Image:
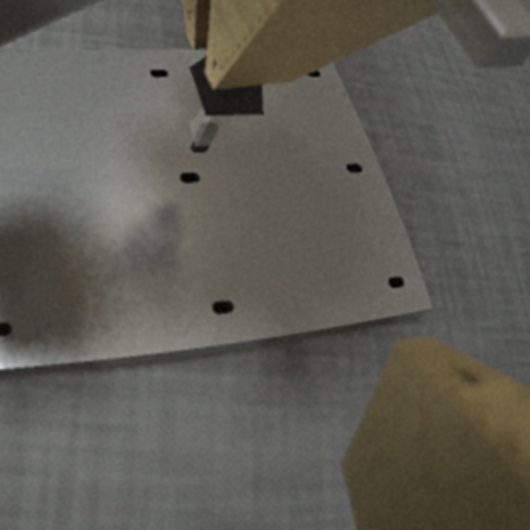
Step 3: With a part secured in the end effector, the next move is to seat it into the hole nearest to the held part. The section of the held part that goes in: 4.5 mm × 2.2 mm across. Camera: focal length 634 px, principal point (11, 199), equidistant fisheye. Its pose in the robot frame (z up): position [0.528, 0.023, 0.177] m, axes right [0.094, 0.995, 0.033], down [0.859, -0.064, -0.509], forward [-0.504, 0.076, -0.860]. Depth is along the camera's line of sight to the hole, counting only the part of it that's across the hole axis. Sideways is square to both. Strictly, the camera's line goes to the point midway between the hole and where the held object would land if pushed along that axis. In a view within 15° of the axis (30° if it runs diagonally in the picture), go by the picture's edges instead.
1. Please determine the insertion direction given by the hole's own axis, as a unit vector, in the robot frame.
[0.00, 0.00, -1.00]
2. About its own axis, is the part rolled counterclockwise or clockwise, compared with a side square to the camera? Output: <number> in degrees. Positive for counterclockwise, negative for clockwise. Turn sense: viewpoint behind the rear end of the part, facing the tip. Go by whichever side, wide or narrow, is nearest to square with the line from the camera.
35
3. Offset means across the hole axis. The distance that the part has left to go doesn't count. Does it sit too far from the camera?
No.
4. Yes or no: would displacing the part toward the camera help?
No
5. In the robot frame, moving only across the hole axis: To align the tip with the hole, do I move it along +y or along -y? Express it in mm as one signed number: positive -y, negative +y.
-2
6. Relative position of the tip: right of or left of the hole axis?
Left
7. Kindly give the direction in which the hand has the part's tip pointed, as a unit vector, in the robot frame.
[0.00, -0.01, -1.00]
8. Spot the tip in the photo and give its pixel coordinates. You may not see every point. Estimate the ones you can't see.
(199, 149)
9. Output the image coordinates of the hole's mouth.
(189, 177)
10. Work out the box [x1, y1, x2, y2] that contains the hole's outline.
[180, 172, 199, 182]
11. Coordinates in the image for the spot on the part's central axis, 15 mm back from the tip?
(218, 108)
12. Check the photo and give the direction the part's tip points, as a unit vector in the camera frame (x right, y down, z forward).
[-0.04, 0.51, 0.86]
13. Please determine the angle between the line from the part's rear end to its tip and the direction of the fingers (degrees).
0
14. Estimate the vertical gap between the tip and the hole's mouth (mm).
14
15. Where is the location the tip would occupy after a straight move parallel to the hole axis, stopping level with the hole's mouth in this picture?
(184, 180)
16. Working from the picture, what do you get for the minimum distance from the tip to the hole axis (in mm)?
2
